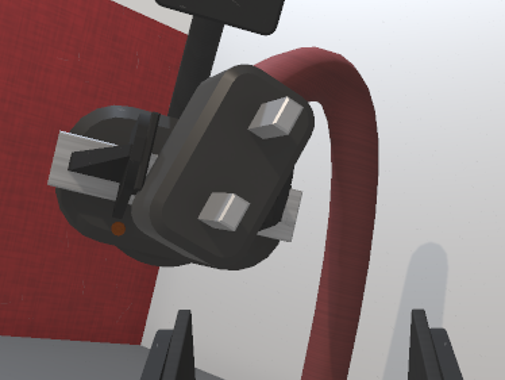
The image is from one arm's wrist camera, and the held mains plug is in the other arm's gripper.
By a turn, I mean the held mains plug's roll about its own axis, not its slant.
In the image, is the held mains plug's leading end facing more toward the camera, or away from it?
toward
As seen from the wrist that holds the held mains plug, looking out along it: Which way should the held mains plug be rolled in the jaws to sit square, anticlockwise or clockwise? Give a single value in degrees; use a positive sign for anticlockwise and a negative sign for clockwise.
-17
